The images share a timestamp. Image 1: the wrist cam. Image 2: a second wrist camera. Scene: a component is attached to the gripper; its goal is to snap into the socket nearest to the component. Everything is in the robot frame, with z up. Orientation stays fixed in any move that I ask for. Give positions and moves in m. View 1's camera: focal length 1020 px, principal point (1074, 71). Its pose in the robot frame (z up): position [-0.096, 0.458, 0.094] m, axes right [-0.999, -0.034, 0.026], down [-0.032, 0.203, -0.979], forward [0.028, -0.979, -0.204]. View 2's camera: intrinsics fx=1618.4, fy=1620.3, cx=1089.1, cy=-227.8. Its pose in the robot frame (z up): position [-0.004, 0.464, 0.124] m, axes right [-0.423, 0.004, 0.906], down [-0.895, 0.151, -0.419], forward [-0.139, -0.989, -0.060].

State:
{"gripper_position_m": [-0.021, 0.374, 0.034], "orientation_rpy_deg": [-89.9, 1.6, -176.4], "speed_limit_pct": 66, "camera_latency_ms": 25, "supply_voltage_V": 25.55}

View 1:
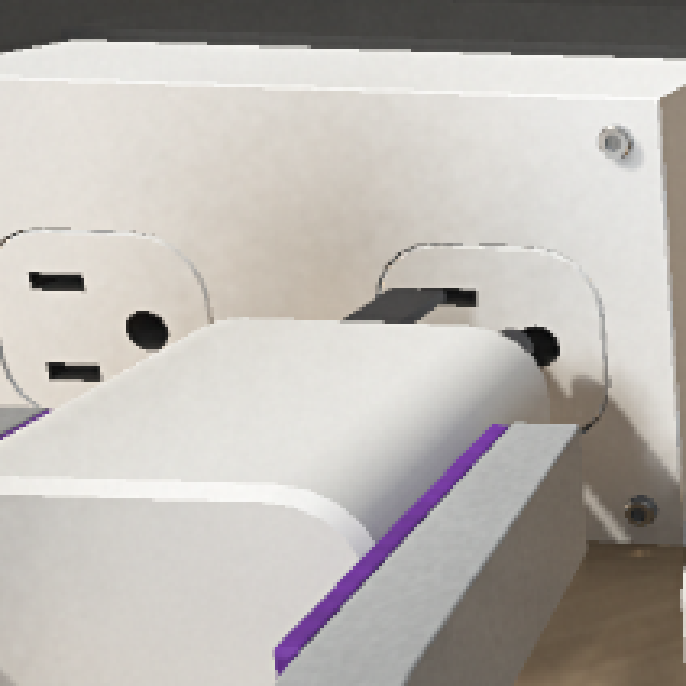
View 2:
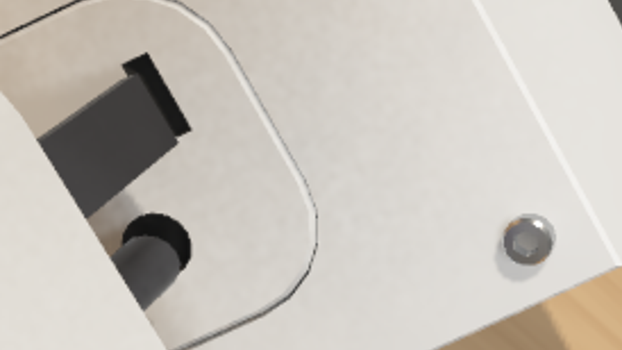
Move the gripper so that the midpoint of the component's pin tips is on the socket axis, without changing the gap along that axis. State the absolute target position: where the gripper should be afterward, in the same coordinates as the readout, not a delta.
[-0.021, 0.374, 0.031]
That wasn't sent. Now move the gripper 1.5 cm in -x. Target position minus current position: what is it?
[-0.015, 0.000, 0.000]
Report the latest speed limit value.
66%
